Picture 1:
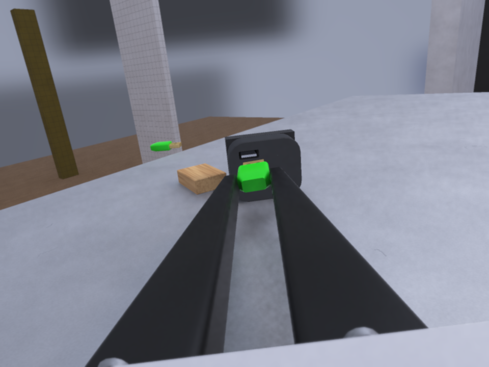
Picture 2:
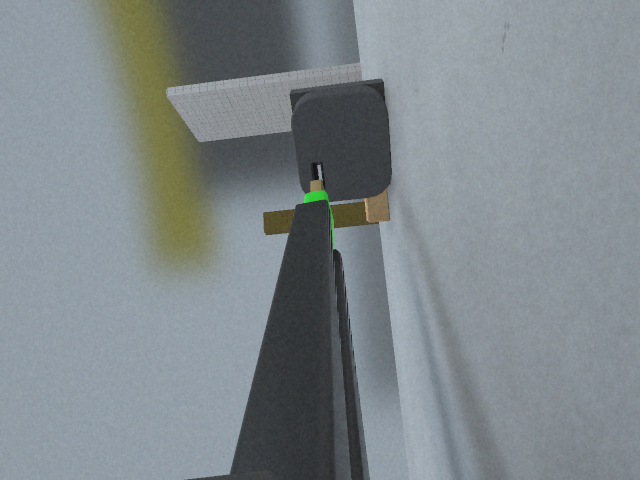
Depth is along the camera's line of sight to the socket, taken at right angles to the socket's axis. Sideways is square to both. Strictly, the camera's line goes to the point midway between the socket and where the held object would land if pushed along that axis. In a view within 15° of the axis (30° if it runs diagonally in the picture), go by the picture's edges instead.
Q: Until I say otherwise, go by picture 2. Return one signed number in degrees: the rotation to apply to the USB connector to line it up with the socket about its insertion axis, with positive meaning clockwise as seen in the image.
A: 5.0
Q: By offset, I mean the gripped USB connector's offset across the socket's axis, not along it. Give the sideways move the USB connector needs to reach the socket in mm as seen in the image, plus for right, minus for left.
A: -1.0 mm
